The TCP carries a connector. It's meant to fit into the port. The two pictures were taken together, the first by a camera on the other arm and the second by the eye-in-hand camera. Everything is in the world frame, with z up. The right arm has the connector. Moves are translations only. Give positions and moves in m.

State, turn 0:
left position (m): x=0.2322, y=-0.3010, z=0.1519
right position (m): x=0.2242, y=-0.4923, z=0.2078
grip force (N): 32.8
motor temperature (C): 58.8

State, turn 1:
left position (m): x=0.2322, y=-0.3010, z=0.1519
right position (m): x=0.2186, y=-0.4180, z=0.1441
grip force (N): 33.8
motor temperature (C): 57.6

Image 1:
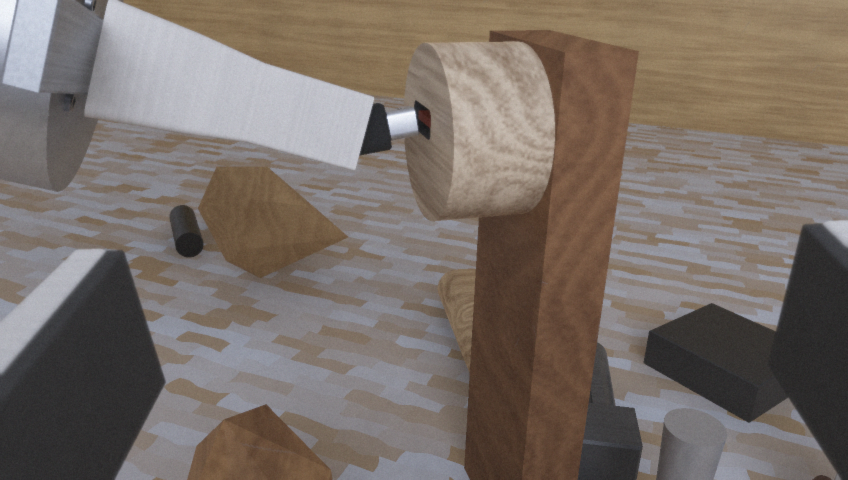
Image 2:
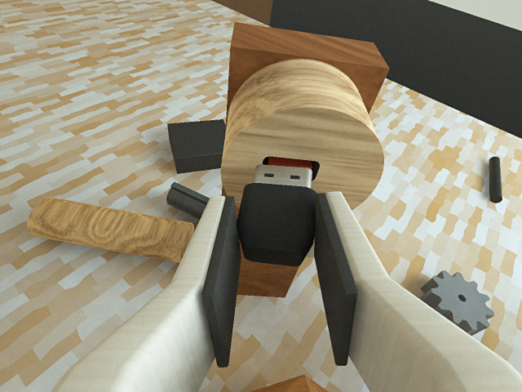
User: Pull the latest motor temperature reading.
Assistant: 57.6 C
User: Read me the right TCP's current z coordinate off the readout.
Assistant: 0.1441
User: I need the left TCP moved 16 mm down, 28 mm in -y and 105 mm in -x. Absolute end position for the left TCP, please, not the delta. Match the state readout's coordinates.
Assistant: x=0.1272, y=-0.3290, z=0.1359
